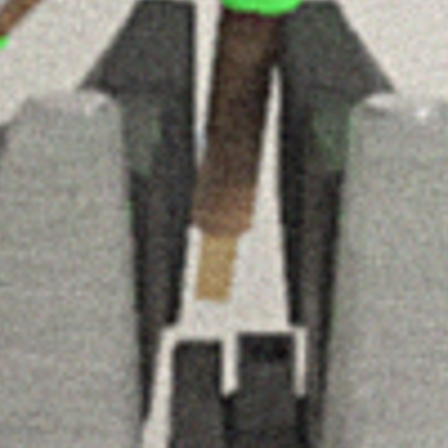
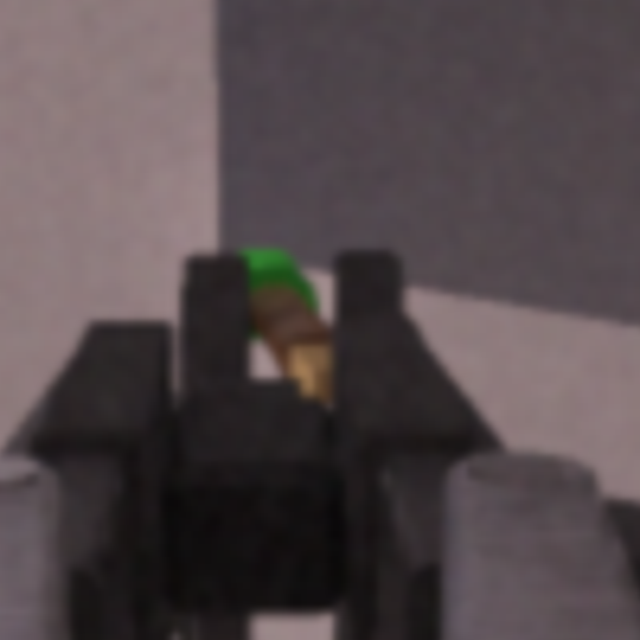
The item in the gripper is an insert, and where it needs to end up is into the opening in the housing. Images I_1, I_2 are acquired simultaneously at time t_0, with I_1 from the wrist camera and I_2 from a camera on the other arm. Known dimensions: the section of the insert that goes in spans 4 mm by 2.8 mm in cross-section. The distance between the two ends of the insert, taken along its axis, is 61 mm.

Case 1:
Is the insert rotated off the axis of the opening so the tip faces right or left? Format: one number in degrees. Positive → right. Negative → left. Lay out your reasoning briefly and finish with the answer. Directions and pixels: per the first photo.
Tip at (212, 292)
30 mm back along its center line: (238, 101)
If it were straight, that would be at (210, 99)
The difference has a component of 28.3 px right
At about 10.14 px/mm, that's 28.3 / 10.14 = 2.8 mm
Its tail end leans asin(2.8 / 30) = 5° that way, so its tip points left
=> -5
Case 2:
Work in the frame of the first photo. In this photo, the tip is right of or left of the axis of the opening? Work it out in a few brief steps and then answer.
Tip at (212, 292), opening at (266, 351)
Gap along the axis ≈ 10.8 mm
Pushed straight in, it lands at (212, 349)
Its miss has a component of 54.6 px left
Scale that way ≈ 8.38 px/mm
Offset = 54.6 / 8.38 = 6.5 mm
=> Left
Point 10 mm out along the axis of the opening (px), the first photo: (269, 298)
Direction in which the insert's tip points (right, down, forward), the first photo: [-0.07, 0.74, 0.67]
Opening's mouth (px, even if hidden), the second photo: (252, 417)
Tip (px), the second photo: (334, 386)
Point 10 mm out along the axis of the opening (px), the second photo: (252, 391)
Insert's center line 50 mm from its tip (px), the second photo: (269, 298)
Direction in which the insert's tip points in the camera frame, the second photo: [0.07, 0.20, -0.98]
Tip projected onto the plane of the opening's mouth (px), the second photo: (340, 414)
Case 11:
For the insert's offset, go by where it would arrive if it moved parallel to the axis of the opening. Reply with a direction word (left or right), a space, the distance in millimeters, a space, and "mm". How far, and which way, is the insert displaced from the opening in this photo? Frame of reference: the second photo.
right 6.5 mm
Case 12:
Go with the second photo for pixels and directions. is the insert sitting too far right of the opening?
yes
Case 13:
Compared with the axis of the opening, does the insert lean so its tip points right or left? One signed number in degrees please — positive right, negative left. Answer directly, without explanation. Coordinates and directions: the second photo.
5
